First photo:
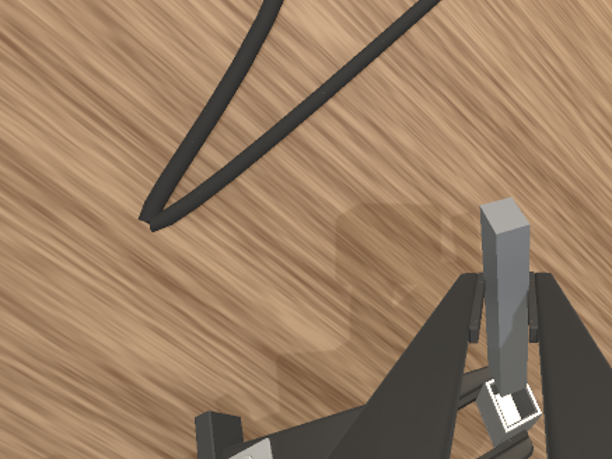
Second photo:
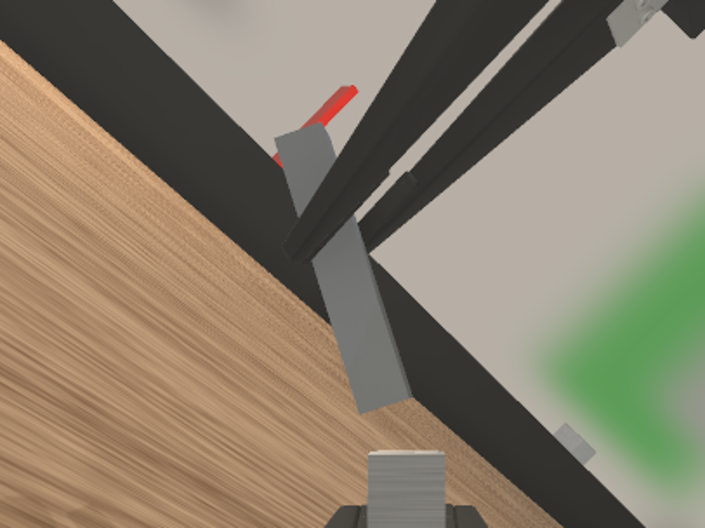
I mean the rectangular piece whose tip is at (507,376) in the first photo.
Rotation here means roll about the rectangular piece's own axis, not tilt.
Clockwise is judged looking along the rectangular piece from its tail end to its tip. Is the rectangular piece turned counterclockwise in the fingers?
yes
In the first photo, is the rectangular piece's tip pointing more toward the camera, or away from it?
away
